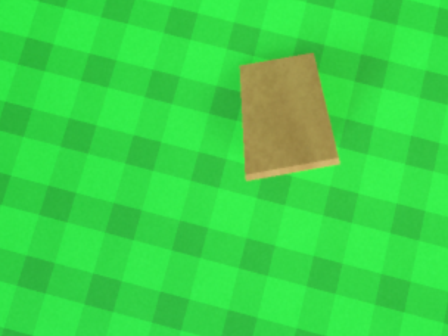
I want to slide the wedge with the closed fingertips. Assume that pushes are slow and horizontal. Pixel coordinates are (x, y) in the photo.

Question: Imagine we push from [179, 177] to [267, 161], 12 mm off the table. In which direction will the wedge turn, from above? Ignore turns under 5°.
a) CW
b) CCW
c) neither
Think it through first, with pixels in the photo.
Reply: In the photo, it goes mostly right.
The center of mass is at [286, 123].
The push's line passes below the center of mass.
Pushing right, below the center of mass, turns it counterclockwise.
Answer: b
